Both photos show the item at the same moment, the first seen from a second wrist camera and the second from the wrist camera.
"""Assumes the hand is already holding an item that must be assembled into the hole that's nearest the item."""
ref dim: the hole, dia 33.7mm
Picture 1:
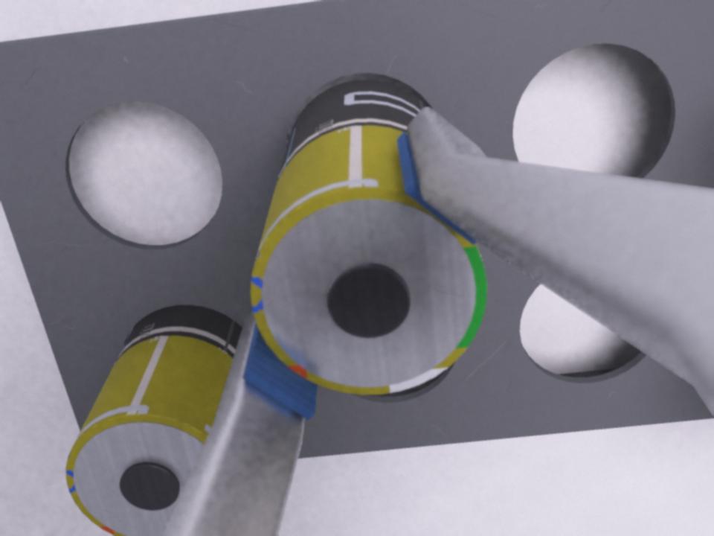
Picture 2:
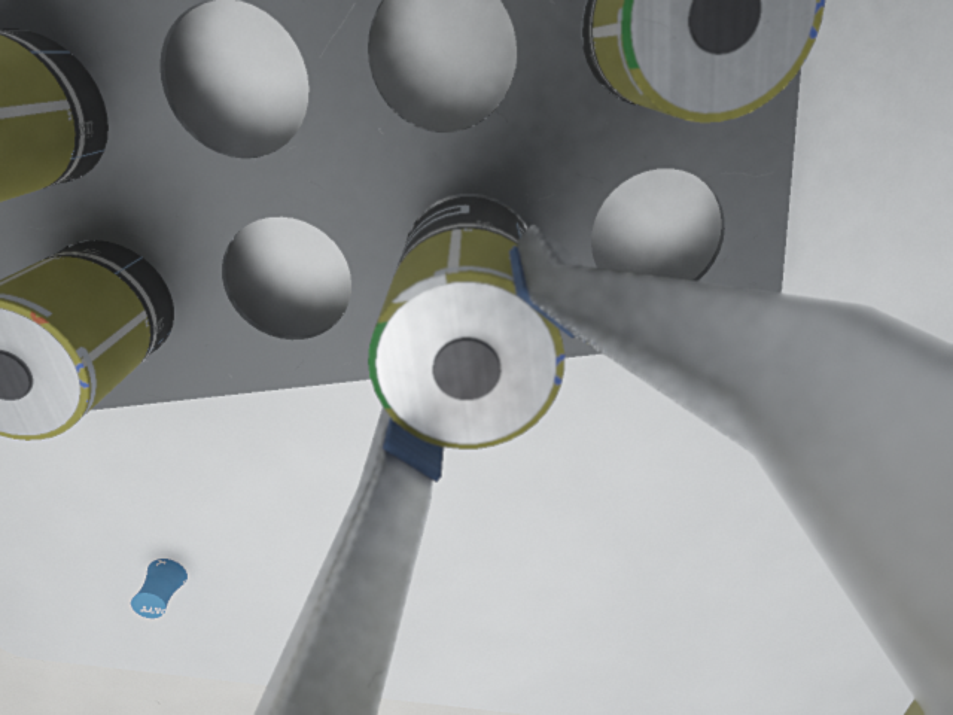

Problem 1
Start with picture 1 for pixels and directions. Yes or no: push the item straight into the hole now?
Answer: Yes. It's lined up and straight, so guide it straight in.
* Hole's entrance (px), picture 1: (365, 152)
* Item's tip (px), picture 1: (365, 158)
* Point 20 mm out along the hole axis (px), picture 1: (366, 185)
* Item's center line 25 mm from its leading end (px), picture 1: (366, 202)
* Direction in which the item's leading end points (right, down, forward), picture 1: [0.00, -0.45, 0.89]
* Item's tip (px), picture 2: (469, 262)
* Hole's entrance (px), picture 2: (469, 259)
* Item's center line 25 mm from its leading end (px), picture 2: (468, 295)
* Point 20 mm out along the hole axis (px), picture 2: (468, 284)
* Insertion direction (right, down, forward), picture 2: [0.00, -0.43, 0.90]
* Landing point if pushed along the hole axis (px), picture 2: (469, 258)
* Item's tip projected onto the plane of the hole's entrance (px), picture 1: (365, 153)

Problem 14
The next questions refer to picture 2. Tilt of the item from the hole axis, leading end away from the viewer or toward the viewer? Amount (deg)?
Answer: 0°
